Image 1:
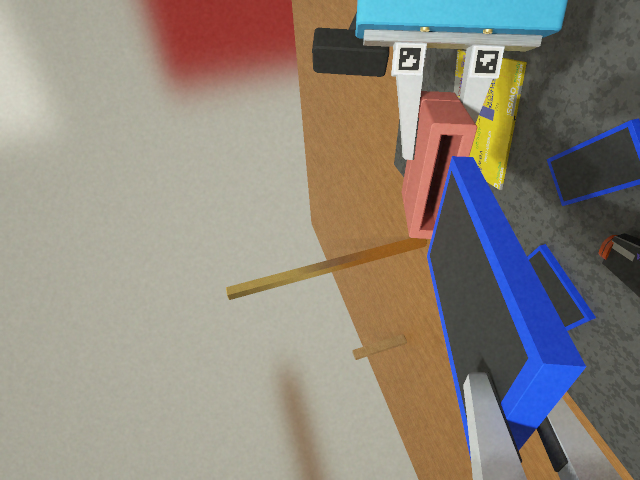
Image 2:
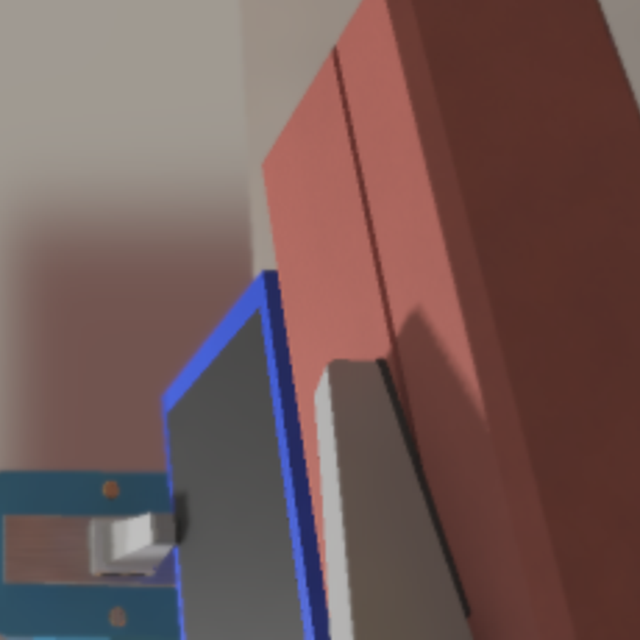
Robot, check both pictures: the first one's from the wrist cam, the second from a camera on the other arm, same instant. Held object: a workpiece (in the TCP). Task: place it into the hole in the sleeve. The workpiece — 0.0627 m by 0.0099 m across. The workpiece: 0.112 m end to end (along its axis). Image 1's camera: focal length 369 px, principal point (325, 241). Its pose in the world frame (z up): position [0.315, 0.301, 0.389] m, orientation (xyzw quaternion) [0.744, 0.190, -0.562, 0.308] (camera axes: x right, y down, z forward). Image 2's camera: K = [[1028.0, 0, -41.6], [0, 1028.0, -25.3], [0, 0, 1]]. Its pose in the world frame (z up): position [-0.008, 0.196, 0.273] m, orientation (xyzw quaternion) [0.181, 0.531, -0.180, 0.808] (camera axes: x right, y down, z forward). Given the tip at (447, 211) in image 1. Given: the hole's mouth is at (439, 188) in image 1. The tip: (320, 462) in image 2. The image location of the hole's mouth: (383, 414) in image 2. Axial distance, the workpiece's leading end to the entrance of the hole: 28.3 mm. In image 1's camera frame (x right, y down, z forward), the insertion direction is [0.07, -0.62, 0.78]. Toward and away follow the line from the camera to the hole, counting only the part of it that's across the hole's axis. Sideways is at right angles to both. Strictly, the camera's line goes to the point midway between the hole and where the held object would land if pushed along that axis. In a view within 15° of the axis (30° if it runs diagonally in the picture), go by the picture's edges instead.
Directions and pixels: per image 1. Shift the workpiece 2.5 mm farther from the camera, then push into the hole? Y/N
Yes. It's already straight, so go ahead.
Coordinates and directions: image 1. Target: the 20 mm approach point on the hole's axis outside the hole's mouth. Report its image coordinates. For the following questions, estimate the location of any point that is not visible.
(445, 206)
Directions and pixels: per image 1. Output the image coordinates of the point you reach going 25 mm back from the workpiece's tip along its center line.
(457, 241)
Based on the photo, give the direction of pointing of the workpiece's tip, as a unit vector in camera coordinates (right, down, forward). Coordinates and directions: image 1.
[0.07, -0.62, 0.78]
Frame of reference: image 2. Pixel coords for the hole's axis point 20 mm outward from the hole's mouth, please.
(340, 439)
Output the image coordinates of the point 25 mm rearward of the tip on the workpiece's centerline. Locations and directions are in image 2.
(280, 483)
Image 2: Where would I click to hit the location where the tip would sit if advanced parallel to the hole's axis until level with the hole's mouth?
(379, 431)
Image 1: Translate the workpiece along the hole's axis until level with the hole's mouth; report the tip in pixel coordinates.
(438, 184)
